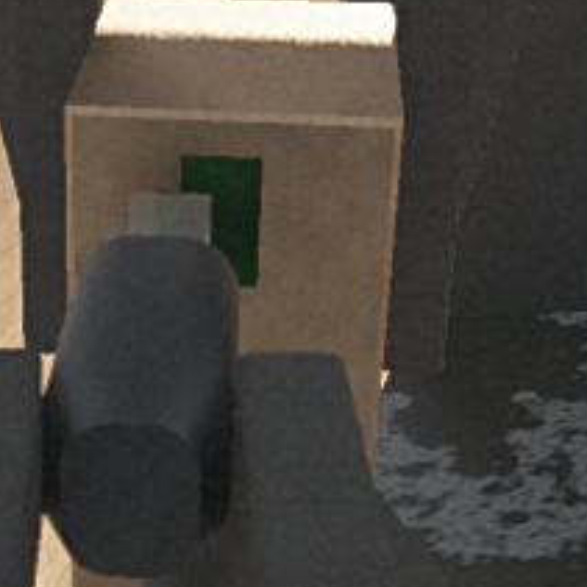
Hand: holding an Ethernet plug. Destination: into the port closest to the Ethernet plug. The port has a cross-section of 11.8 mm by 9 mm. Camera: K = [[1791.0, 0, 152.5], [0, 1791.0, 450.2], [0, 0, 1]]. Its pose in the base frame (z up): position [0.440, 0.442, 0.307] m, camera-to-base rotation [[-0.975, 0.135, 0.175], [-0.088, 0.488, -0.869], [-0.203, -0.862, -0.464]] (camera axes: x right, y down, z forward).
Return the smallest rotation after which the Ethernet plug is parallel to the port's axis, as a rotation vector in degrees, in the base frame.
[-3, 0, -2]
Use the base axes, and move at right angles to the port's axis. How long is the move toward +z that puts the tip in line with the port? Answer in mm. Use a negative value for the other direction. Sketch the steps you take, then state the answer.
Move to the right ≈ 3.7 mm, along [-0.94, 0.00, -0.35]
Move further from the camera ≈ -1.5 mm, along [0.35, 0.00, -0.94]
z: 3.7 × -0.35 + -1.5 × -0.94 = 0.1 mm
=> 0.1
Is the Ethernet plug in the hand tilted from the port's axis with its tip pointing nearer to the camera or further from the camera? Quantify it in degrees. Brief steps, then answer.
If it were straight, the Ethernet plug would be seen about 24° from end-on
It's seen about 20° from end-on
Its tail end leans 24 - 20 = 4° nearer to the camera, so its tip points further from the camera
=> further, 4 degrees
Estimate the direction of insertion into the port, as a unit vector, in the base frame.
[0.00, -1.00, 0.00]
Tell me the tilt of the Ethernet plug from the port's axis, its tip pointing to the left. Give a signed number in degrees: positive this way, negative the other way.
1
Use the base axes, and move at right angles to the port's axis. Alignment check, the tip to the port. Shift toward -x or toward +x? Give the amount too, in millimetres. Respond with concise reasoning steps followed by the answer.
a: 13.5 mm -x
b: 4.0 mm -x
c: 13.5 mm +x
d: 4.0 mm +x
Move to the right ≈ 3.7 mm, along [-0.94, 0.00, -0.35]
Move further from the camera ≈ -1.5 mm, along [0.35, 0.00, -0.94]
x: 3.7 × -0.94 + -1.5 × 0.35 = -4.0 mm
=> b
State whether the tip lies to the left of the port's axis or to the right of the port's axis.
left
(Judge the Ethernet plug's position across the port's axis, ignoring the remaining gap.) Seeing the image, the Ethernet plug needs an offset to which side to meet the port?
The right
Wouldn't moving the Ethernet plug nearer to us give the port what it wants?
Yes
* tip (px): (168, 260)
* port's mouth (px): (220, 222)
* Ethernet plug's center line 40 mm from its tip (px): (133, 477)
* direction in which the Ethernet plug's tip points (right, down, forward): [0.06, -0.43, 0.90]
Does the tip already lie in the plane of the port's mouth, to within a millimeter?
no
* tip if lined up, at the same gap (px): (215, 250)
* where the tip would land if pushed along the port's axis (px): (174, 231)
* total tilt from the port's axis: 4 degrees
